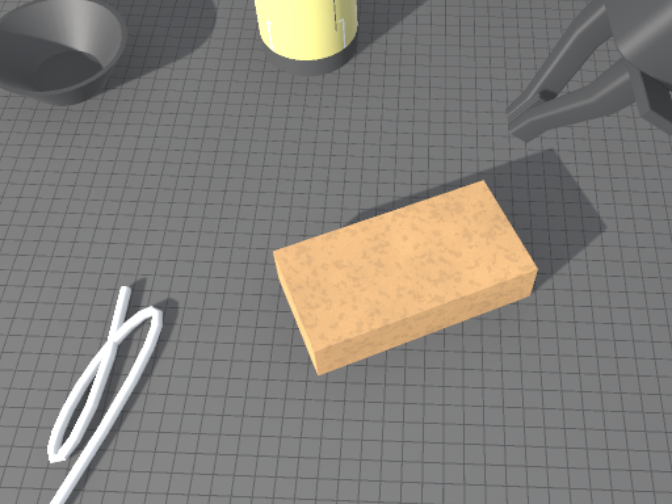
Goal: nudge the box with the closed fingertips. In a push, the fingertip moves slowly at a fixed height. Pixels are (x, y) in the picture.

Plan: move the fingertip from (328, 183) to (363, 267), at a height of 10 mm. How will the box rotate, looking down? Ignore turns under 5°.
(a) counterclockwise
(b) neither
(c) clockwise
a
